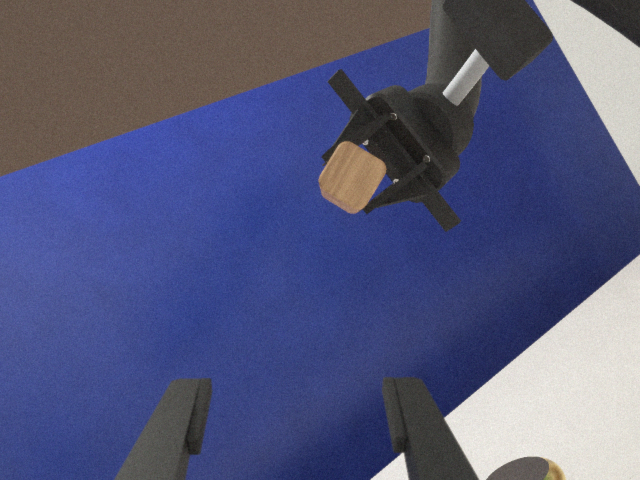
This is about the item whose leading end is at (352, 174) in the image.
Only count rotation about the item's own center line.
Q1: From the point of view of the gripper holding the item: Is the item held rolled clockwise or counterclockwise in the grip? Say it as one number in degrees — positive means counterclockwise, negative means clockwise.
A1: -20
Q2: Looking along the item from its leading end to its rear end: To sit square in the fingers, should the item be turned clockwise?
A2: yes
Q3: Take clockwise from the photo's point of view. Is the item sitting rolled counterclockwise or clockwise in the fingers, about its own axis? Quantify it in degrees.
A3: 20 deg counterclockwise
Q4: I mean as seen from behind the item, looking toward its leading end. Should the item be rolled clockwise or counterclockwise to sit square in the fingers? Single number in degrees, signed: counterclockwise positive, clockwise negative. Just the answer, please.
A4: +20
